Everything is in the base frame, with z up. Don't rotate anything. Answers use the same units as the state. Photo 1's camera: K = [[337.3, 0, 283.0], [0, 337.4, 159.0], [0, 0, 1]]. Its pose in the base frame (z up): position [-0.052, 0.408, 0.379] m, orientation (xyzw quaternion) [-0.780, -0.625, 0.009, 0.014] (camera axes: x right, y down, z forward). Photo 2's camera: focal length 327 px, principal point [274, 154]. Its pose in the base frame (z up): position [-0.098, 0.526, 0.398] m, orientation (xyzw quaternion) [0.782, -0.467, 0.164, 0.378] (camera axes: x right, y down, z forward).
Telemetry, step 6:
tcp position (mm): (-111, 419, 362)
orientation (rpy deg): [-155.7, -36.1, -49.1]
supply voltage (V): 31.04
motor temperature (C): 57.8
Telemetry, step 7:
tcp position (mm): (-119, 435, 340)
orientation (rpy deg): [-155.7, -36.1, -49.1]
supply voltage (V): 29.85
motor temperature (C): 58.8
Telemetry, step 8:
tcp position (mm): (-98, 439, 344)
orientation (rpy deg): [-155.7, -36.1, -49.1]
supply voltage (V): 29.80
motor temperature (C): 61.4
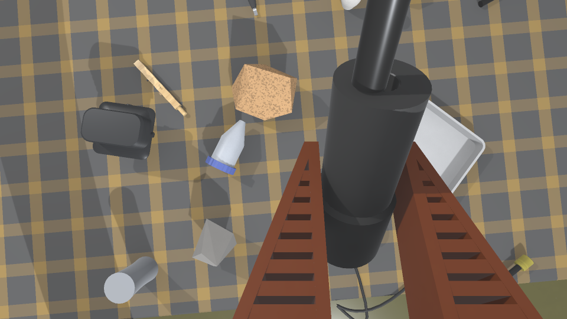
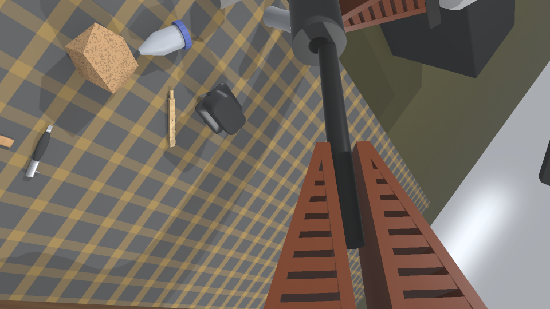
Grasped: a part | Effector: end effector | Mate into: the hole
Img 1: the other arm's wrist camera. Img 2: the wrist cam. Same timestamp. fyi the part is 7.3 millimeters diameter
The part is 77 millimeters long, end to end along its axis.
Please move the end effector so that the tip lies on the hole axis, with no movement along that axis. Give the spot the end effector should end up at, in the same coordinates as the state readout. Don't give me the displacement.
(-99, 442, 343)
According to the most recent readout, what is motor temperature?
61.4 C
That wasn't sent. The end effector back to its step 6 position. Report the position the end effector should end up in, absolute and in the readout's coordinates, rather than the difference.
(-111, 419, 362)
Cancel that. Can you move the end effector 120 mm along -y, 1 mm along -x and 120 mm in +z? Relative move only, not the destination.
(-1, -120, 120)
